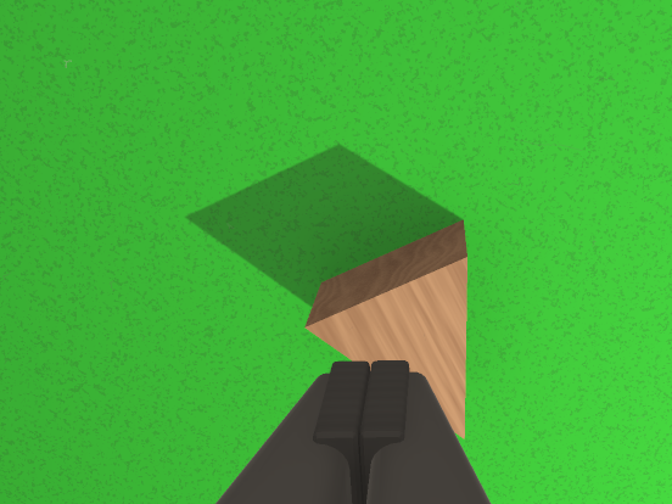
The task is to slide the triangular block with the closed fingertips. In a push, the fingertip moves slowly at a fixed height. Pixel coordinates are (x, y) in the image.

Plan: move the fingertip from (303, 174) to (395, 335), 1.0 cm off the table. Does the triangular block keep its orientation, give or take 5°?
No.
